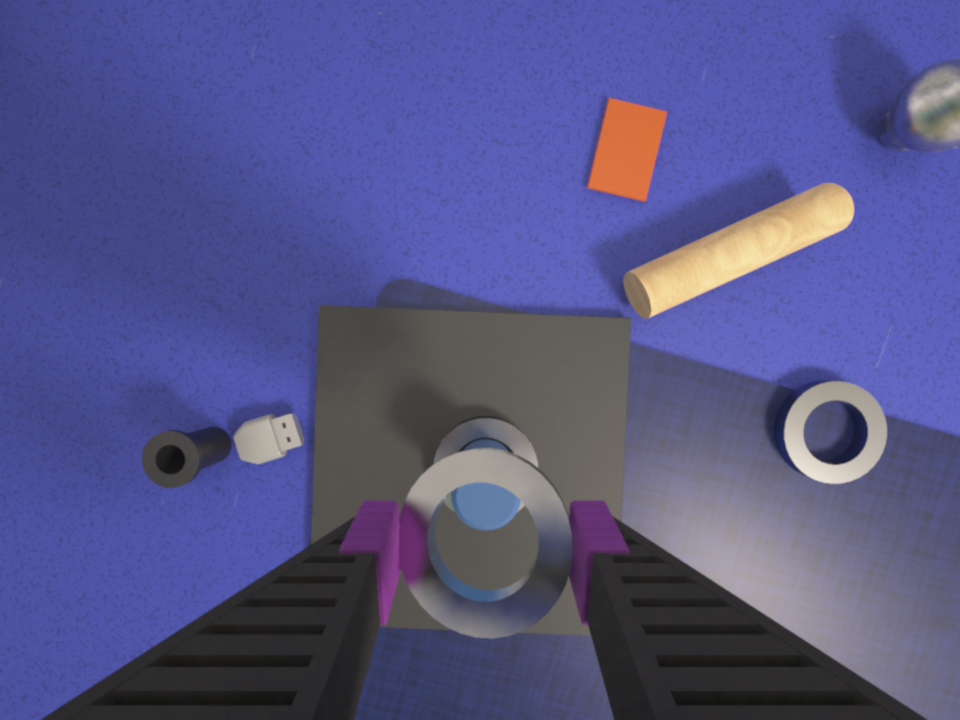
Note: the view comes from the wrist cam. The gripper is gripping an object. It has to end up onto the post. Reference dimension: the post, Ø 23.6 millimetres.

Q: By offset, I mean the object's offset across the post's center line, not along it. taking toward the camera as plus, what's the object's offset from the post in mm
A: +2.0 mm
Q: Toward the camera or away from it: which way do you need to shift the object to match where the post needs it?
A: Away
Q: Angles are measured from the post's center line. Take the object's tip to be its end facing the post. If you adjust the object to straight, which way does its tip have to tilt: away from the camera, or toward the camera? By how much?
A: Toward the camera, 10 degrees
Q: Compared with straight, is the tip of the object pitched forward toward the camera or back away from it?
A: The tip is pitched back away from the camera.
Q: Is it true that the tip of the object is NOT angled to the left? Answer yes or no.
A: yes
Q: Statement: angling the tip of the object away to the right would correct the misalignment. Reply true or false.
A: false
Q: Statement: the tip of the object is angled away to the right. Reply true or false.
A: true
